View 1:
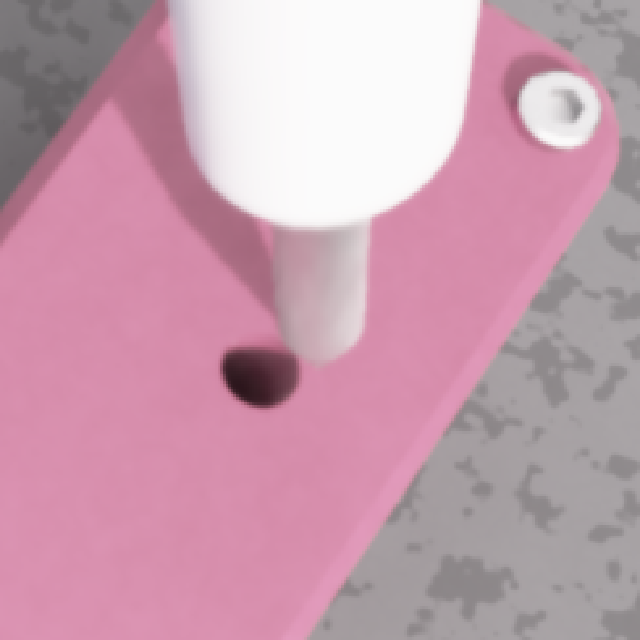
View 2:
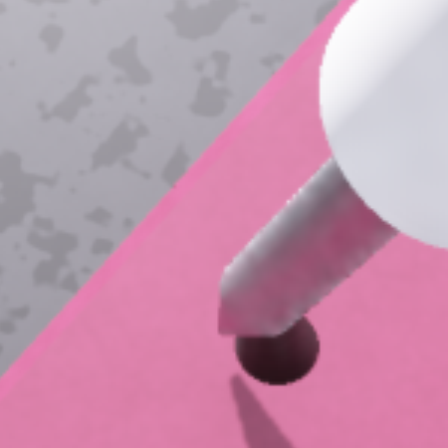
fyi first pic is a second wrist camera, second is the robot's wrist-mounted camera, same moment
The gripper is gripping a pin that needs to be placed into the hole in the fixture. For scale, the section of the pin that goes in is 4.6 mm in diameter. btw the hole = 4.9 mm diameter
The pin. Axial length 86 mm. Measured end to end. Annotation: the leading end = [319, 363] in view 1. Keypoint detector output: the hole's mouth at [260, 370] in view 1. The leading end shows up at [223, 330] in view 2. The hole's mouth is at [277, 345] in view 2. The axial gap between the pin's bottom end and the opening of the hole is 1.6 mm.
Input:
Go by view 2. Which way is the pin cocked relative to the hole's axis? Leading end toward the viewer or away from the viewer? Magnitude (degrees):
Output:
Away, 8°
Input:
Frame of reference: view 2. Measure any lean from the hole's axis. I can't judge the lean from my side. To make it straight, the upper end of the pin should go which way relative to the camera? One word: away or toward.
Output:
away
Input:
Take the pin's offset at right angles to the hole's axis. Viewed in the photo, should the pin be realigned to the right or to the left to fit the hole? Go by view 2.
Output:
Right
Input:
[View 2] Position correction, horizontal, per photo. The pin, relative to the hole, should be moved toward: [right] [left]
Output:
Right
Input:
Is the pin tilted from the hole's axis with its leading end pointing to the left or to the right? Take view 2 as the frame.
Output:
Left
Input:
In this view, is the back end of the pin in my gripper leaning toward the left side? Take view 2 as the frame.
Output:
No
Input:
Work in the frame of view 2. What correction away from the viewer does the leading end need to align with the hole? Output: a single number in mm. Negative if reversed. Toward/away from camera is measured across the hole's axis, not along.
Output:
-0.4
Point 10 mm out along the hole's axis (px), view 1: [320, 321]
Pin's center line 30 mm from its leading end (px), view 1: [320, 133]
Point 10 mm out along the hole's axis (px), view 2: [273, 269]
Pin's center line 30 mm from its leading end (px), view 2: [425, 138]
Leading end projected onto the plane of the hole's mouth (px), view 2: [224, 341]
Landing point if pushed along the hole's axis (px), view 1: [309, 371]
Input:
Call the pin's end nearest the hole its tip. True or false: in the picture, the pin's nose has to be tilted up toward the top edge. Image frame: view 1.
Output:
True
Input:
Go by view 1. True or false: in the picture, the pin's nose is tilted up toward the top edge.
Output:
False
